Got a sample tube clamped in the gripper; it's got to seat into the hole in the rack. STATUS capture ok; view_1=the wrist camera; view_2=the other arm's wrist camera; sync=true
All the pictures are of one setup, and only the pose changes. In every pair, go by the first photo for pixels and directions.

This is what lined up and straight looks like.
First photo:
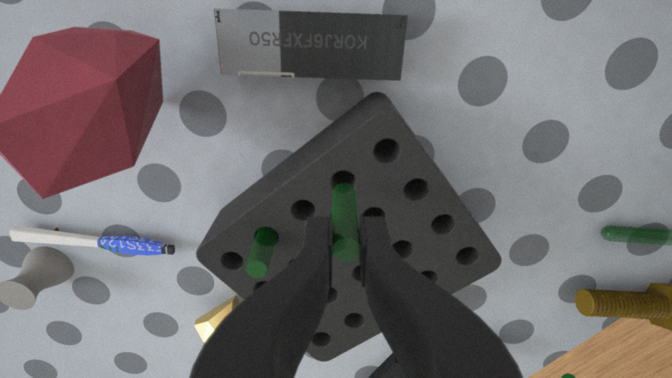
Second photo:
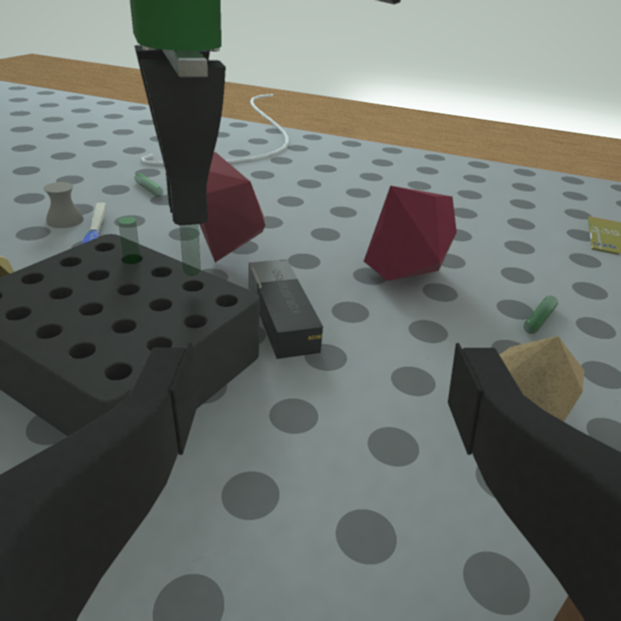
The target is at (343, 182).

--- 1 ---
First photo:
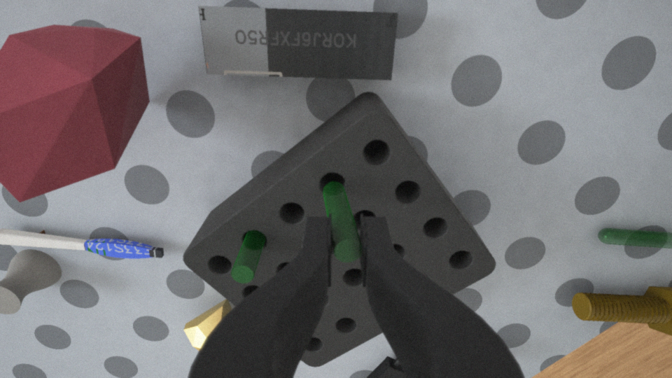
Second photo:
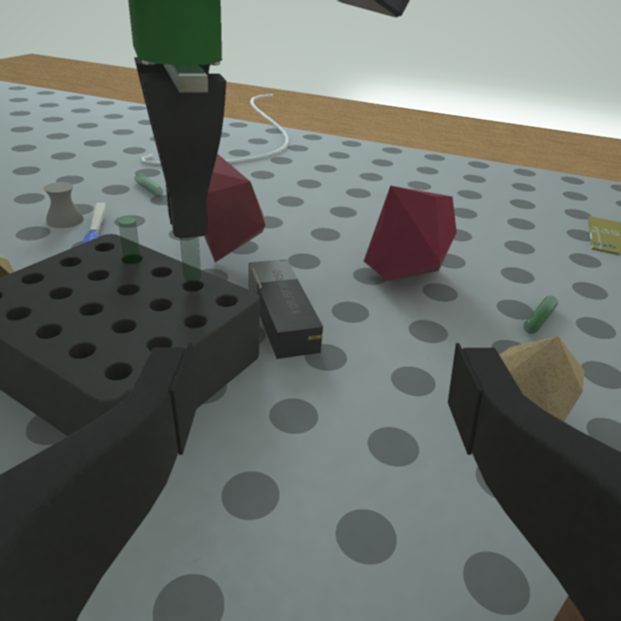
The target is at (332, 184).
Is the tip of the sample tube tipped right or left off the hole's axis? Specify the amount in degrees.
left, 7 deg
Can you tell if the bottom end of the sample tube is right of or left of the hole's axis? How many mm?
0 mm
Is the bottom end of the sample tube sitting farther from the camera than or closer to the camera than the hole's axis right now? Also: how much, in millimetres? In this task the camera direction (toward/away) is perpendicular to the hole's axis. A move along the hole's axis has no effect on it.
0 mm
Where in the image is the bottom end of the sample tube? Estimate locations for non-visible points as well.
(332, 187)
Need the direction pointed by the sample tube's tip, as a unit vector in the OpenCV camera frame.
[-0.12, -0.46, 0.88]
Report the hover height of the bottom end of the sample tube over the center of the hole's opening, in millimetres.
3 mm

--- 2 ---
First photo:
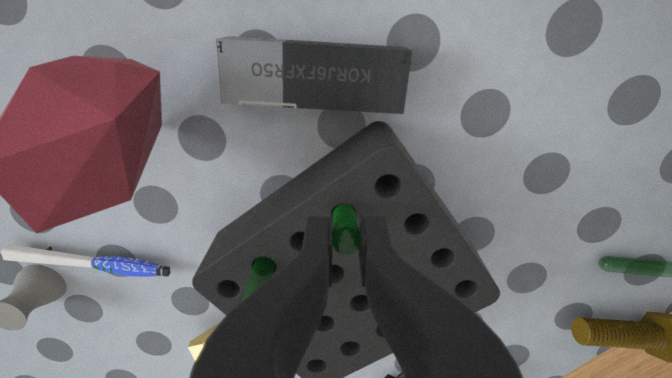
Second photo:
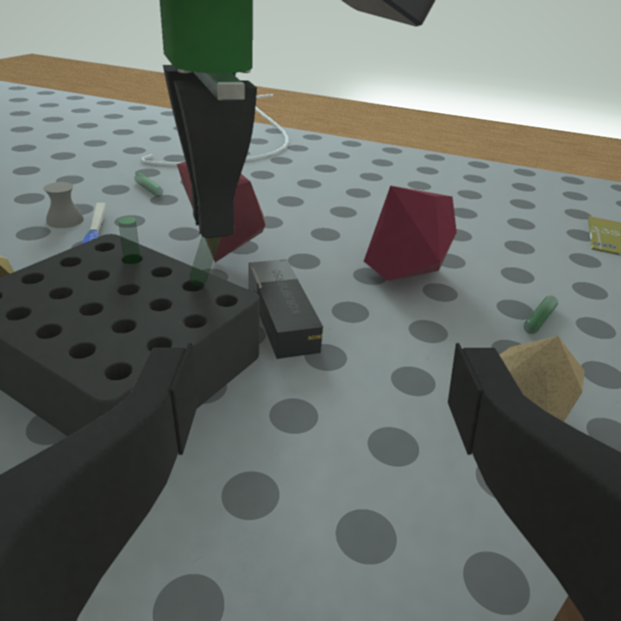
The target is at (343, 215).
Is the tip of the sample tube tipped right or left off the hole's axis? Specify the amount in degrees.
left, 1 deg
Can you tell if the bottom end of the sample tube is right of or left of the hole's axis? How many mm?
0 mm
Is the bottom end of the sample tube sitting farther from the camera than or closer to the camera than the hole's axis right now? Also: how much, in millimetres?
closer, 2 mm
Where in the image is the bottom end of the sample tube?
(343, 212)
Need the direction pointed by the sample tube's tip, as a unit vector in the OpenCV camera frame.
[0.00, -0.14, 0.99]
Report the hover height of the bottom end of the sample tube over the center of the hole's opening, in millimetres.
0 mm

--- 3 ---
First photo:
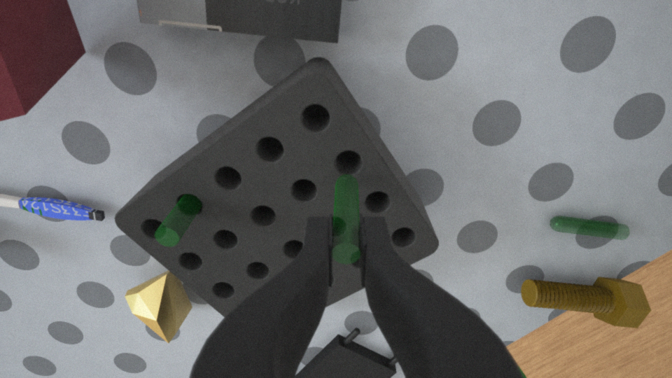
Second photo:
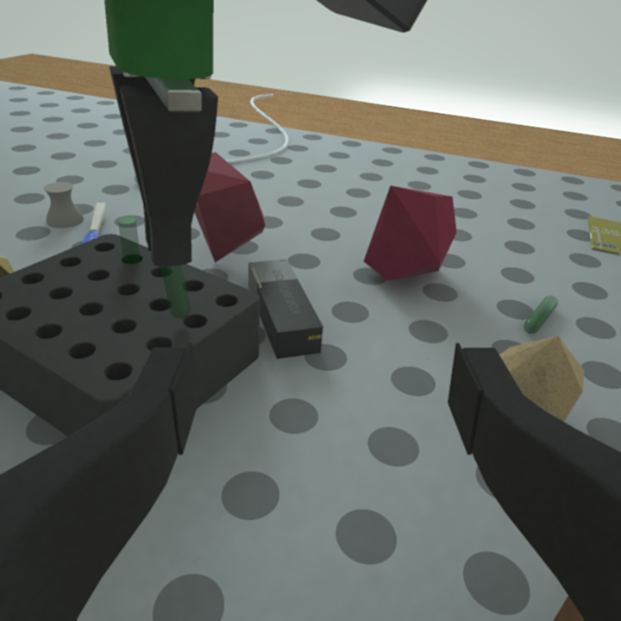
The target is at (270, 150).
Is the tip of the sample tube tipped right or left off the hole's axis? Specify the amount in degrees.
right, 1 deg
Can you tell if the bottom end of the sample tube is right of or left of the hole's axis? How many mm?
right, 32 mm
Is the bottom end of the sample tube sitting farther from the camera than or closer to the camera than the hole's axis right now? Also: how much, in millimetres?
farther, 5 mm
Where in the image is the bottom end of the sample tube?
(346, 179)
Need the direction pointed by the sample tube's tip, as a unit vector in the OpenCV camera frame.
[0.03, -0.56, 0.83]
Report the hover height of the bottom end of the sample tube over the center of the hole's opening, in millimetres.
3 mm

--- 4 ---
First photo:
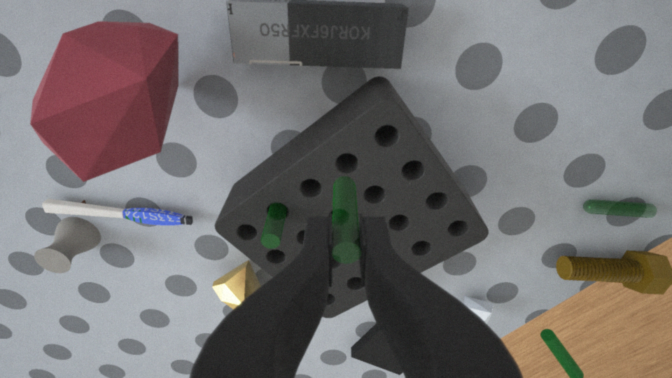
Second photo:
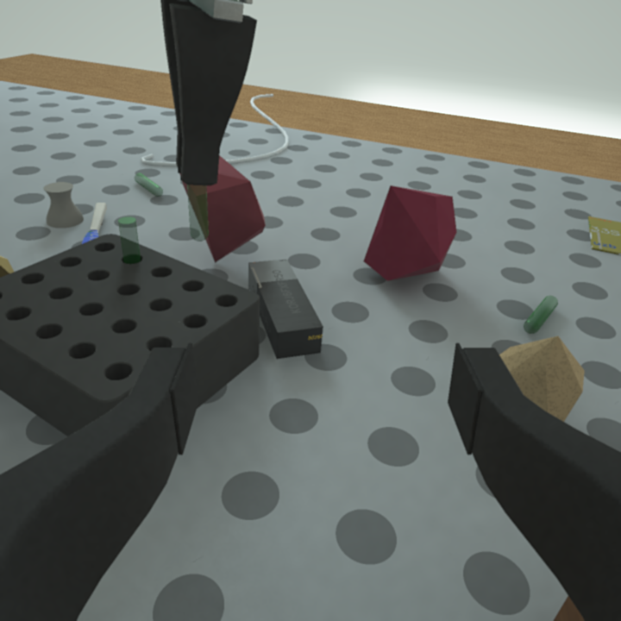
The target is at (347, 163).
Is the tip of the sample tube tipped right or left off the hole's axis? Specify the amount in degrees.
0 deg
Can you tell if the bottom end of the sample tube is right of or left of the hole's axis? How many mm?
left, 2 mm
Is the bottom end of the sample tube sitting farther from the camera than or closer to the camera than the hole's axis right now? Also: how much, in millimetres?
closer, 5 mm
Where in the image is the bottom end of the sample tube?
(344, 181)
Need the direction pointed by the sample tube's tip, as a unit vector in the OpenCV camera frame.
[0.00, -0.54, 0.84]
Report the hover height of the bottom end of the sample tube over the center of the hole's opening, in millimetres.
24 mm

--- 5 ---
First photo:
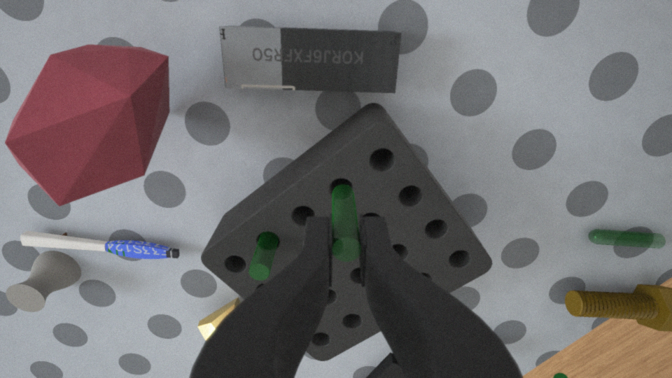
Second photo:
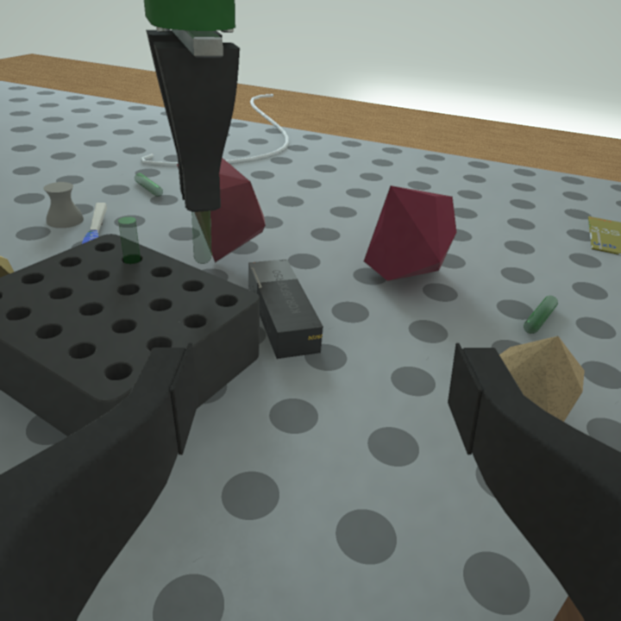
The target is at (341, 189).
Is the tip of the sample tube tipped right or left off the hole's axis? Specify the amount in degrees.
0 deg
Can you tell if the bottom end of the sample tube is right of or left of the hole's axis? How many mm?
right, 1 mm
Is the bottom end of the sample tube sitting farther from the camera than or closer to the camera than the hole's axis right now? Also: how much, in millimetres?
closer, 6 mm
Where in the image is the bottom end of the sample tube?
(342, 190)
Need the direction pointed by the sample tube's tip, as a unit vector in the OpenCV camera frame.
[-0.01, -0.42, 0.91]
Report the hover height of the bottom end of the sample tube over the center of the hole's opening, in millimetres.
13 mm
